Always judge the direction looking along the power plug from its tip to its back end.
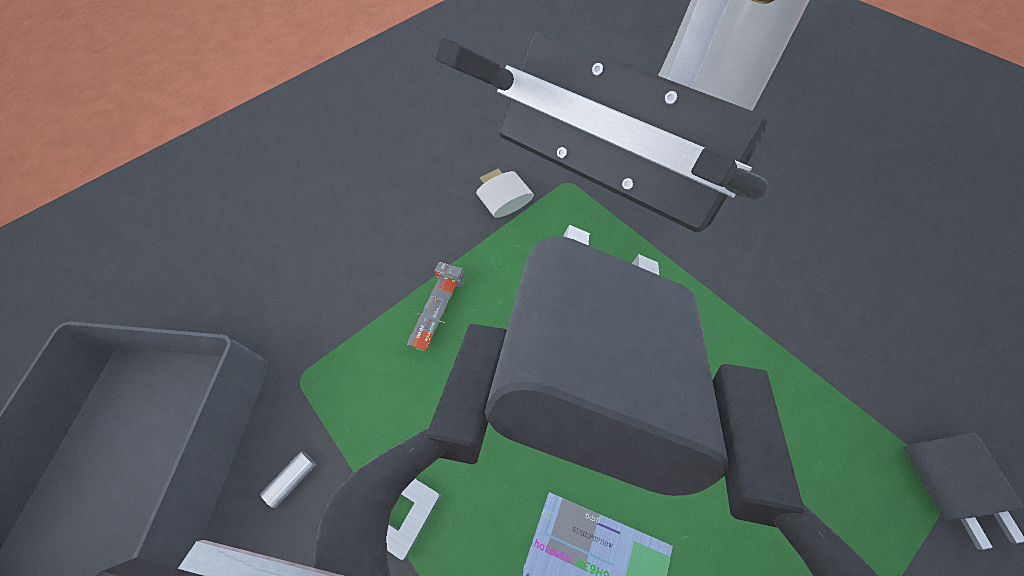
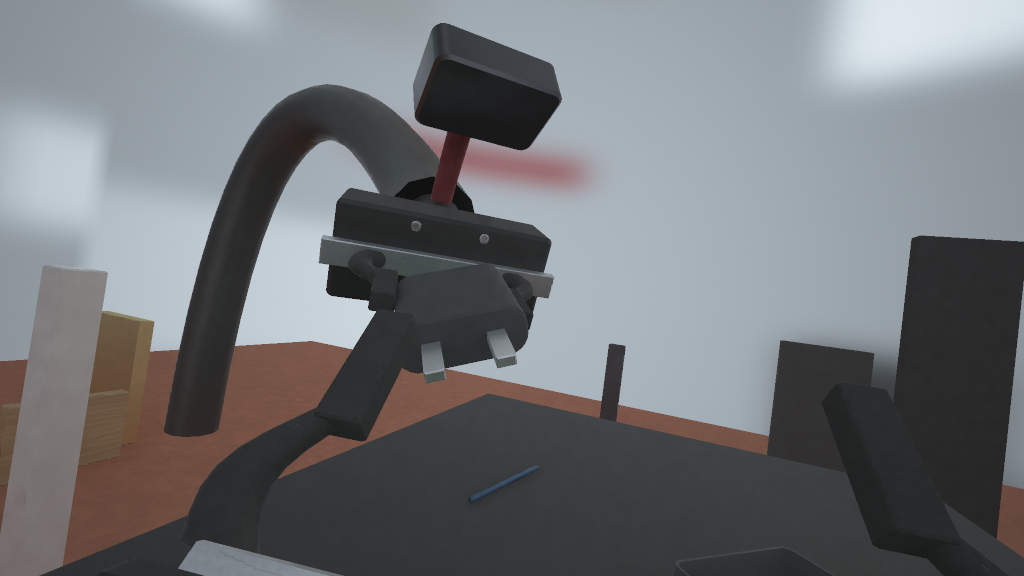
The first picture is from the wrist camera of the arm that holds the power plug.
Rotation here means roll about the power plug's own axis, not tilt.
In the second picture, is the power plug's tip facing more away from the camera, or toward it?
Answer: Toward
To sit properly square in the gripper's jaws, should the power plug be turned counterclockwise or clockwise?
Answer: Clockwise
